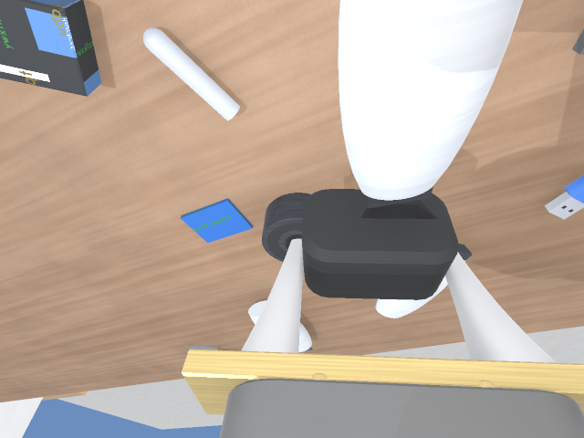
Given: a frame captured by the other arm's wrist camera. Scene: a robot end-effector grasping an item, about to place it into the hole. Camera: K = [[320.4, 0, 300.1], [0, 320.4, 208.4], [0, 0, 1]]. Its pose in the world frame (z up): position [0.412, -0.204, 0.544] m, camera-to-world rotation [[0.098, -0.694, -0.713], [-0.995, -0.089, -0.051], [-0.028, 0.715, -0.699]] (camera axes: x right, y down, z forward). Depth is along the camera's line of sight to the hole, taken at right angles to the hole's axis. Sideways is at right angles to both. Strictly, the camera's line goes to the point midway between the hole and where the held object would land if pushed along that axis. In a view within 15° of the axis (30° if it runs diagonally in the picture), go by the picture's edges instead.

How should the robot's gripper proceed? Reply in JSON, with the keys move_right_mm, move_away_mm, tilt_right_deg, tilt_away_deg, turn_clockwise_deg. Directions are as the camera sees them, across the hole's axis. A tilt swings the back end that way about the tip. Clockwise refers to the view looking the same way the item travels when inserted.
{"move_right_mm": 1.4, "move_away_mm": -2.6, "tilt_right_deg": 2, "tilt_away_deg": 8, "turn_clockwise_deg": 9}
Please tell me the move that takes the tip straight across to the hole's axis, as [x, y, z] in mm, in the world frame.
[-0.1, -0.4, 2.9]
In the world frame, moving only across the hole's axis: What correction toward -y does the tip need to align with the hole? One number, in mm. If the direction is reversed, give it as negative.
0.4
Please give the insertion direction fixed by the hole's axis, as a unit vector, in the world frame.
[-0.99, -0.14, -0.04]
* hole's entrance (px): (397, 208)
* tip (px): (395, 196)
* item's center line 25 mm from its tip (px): (406, 135)
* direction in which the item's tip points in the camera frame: [0.13, 0.57, 0.81]
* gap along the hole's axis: 2.5 mm
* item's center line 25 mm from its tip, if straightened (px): (412, 126)
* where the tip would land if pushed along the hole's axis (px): (394, 201)
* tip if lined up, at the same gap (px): (398, 203)
